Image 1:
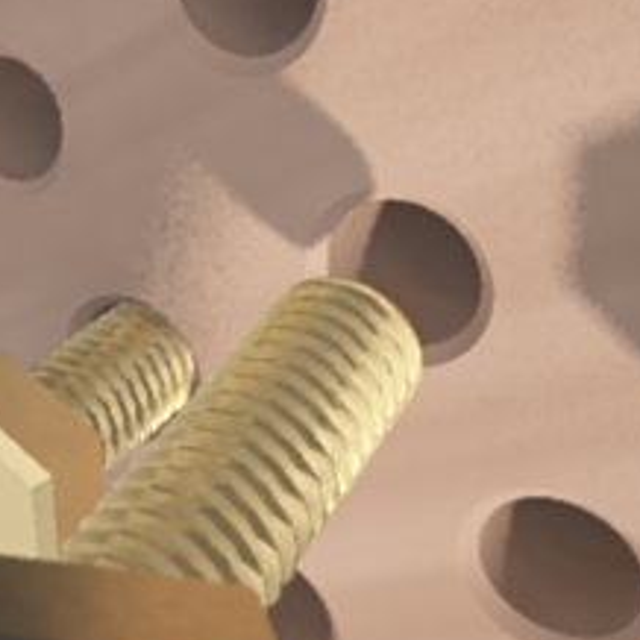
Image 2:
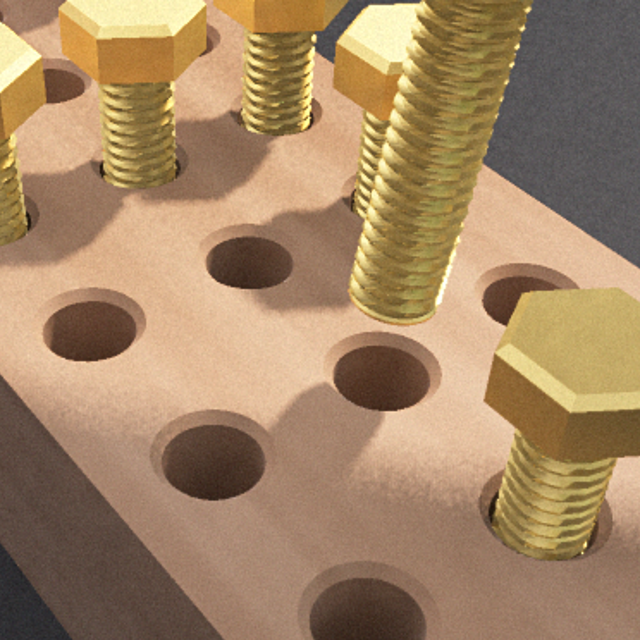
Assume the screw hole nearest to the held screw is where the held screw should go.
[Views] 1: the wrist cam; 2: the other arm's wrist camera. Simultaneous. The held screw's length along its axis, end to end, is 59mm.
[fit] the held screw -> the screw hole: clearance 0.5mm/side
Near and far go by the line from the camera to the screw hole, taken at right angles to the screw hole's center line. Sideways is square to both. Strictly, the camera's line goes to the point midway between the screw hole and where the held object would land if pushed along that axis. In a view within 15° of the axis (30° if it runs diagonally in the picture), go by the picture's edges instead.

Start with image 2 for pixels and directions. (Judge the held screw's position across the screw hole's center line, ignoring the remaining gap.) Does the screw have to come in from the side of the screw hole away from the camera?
Yes

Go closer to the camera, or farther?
Closer.

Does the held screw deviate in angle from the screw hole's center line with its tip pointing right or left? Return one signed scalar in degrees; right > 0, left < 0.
-6.1

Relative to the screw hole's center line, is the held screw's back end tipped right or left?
right

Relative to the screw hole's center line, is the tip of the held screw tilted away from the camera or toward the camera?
toward

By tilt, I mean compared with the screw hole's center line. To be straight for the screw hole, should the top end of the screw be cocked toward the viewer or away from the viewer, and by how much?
Toward the viewer, 3.0°
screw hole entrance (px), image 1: [395, 279]
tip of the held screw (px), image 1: [346, 341]
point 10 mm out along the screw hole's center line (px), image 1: [332, 339]
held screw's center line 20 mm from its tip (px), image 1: [195, 539]
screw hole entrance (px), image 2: [382, 370]
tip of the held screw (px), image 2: [392, 299]
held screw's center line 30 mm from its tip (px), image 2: [466, 29]
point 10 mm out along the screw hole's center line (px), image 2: [392, 299]
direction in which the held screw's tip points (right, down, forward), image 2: [-0.13, 0.70, 0.70]
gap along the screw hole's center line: 9.5 mm
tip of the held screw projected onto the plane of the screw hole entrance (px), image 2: [383, 365]
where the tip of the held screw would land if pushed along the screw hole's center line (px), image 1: [405, 284]
